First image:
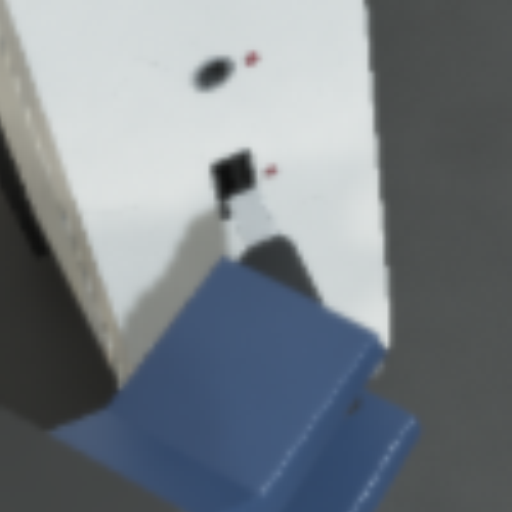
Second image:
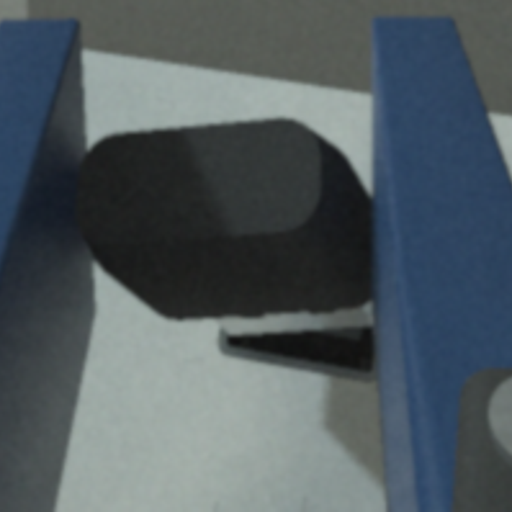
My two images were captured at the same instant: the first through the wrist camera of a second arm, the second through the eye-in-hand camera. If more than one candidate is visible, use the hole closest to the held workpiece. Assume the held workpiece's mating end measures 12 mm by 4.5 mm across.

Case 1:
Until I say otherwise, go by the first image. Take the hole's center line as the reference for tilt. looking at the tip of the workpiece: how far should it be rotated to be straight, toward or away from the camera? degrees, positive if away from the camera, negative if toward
-12°
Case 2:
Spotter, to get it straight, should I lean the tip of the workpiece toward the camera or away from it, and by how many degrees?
Toward the camera, 12°
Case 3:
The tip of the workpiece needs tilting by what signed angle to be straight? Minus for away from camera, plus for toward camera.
+12°
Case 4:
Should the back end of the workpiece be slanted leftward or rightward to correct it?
It should be slanted rightward.
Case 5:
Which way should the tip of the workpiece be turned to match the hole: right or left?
Left
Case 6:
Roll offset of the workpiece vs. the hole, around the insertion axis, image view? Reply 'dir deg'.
ccw 10
